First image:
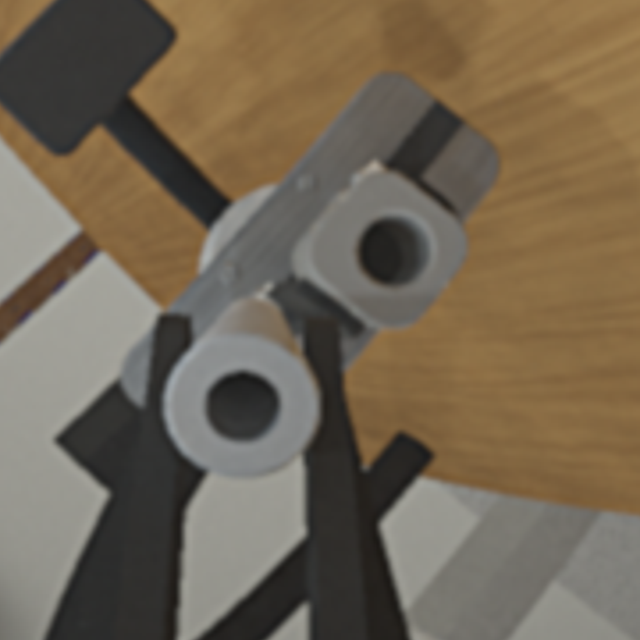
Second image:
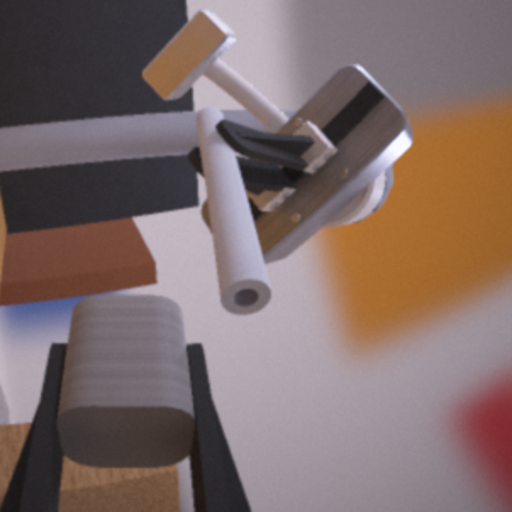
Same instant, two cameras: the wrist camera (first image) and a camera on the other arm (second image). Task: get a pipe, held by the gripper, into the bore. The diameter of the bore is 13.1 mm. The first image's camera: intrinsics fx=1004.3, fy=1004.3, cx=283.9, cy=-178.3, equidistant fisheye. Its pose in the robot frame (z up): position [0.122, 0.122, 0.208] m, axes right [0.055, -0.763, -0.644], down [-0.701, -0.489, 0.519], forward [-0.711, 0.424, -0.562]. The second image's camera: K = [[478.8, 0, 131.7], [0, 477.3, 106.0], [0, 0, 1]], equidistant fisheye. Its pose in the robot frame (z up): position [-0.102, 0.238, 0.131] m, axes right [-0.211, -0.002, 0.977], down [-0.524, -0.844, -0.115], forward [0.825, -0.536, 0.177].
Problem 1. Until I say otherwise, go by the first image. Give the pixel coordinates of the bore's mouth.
(395,250)
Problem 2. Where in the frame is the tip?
(252,329)
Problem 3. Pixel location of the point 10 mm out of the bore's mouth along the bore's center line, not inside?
(407,246)
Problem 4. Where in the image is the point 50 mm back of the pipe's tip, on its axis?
(249,352)
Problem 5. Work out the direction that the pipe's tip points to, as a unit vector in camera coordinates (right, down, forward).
[-0.02, 0.43, 0.90]
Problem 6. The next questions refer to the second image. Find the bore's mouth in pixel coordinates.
(124,334)
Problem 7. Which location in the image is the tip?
(246,297)
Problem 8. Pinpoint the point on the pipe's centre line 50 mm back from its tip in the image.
(223,184)
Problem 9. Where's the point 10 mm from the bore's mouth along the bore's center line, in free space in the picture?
(125,304)
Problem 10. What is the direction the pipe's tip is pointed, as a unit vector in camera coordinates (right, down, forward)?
[-0.06, 0.37, -0.93]
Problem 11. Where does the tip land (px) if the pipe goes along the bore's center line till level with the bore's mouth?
(246,299)
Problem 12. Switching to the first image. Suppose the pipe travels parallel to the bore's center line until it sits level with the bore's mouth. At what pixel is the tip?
(252,329)
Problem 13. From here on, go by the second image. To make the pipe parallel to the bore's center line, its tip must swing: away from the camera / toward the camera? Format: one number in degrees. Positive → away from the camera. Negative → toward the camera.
-0.8
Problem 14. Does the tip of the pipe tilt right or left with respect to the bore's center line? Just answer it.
left
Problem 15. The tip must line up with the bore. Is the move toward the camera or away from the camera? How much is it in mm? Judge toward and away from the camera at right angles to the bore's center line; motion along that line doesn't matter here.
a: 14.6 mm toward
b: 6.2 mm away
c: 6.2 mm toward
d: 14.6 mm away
b
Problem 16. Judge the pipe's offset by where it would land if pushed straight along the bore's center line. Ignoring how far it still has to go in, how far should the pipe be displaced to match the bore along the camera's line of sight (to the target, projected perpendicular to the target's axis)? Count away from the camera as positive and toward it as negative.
+6.2 mm
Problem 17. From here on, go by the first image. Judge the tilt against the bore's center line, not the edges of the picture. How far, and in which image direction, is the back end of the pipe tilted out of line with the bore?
3.3° to the left
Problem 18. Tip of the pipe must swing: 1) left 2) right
1
